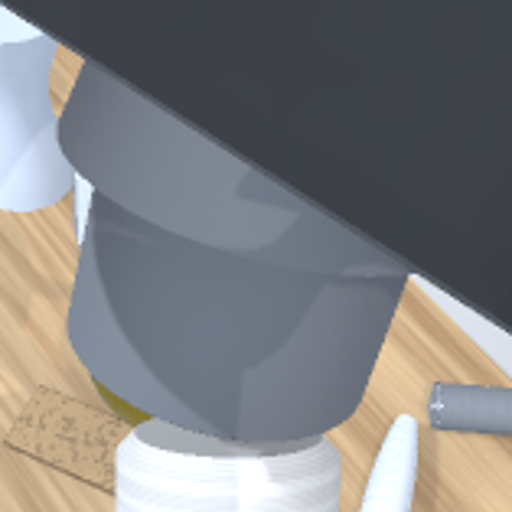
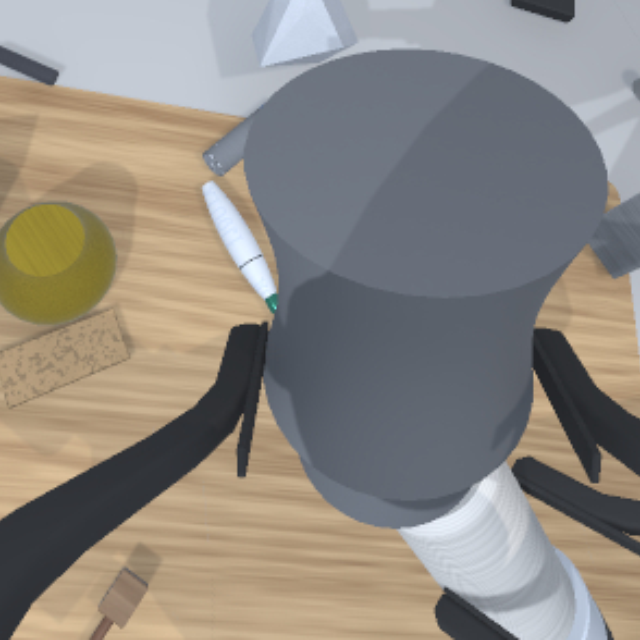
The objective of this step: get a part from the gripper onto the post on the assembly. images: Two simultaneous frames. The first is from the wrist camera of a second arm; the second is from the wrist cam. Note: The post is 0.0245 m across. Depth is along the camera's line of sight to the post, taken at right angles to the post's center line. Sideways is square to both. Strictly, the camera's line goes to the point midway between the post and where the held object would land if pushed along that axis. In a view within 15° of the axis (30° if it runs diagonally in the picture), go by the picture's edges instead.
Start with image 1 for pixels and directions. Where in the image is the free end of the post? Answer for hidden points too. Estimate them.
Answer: (227,432)

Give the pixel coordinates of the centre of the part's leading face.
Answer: (215,347)

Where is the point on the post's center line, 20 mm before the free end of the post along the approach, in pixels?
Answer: (230,250)

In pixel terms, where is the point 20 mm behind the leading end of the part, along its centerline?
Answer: (260,190)

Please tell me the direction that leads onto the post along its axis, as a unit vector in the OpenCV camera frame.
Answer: [0.00, 0.99, 0.15]

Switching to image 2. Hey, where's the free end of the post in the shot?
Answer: (431,462)

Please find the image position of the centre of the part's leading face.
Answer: (388,429)

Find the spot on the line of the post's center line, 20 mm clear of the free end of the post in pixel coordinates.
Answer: (392,402)

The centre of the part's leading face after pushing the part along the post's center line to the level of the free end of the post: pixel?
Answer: (404,453)

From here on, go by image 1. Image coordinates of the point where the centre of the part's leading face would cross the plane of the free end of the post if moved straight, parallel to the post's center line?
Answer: (214,419)

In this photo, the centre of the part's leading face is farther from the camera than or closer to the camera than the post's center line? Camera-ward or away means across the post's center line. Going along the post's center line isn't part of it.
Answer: Farther

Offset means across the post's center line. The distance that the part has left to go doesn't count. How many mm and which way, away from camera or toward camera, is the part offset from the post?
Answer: 5.7 mm away from the camera.

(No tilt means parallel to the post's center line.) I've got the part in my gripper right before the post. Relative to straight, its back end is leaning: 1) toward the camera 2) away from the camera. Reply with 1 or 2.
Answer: 1

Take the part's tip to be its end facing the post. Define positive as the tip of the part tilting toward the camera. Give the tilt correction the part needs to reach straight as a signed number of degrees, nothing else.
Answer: 22

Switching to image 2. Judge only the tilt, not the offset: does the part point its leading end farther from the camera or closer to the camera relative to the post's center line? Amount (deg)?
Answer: Farther, 17°

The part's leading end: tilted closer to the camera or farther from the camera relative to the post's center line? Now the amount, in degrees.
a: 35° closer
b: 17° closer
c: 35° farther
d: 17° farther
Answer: d
